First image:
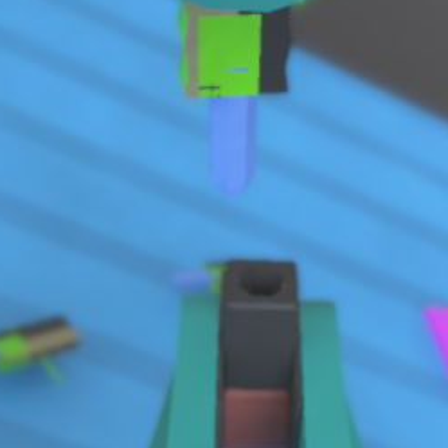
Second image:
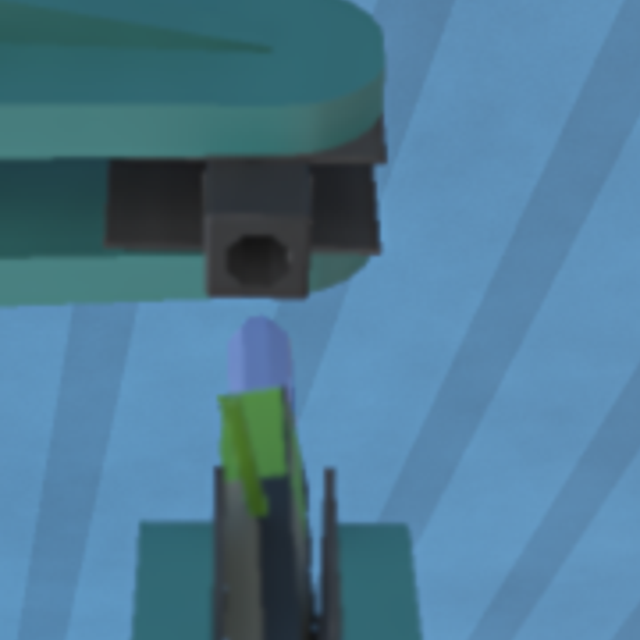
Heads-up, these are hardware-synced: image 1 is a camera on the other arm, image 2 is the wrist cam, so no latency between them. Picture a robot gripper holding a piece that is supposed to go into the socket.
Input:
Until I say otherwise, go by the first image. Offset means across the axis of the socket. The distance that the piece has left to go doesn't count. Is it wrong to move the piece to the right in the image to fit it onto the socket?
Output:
No
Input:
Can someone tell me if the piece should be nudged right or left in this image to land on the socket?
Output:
It should be nudged right.
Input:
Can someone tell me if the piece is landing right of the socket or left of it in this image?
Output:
It's landing left of it.
